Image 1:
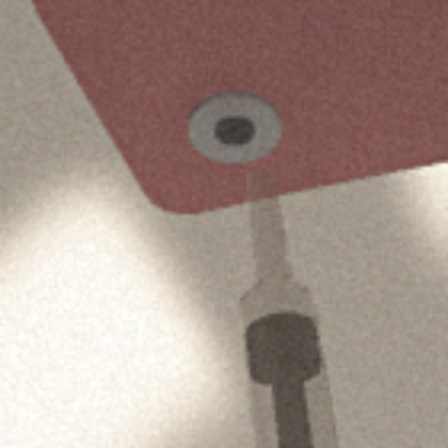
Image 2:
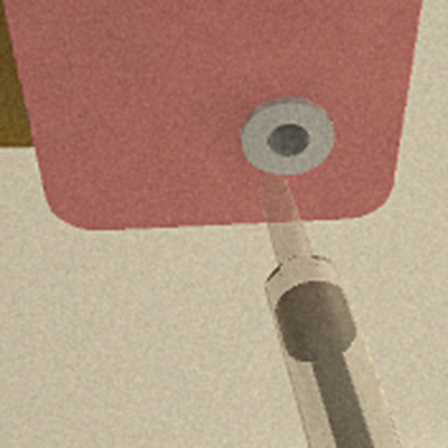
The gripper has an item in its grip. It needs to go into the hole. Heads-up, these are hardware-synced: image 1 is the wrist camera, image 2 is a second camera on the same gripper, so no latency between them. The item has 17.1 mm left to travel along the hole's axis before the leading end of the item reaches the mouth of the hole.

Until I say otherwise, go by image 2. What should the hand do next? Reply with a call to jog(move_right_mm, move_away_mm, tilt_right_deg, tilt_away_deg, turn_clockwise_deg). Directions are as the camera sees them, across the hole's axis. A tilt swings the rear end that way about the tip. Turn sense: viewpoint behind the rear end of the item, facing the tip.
jog(3.9, 6.5, -5, 2, 0)
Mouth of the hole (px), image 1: x=234, y=131
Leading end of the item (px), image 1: x=261, y=178
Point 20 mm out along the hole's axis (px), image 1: x=234, y=221
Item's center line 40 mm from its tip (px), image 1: x=292, y=421
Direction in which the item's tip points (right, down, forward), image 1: [-0.15, -0.89, 0.42]
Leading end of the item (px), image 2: x=271, y=183
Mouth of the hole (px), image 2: x=288, y=140
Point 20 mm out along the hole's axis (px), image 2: x=304, y=222
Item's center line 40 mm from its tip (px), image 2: x=334, y=381
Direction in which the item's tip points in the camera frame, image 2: [-0.32, -0.71, 0.63]
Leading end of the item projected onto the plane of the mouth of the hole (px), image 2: x=259, y=113
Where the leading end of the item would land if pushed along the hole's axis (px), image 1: x=259, y=103
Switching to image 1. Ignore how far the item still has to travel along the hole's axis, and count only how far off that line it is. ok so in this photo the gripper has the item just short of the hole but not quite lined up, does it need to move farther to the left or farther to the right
farther to the left
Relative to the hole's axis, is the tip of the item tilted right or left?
Left
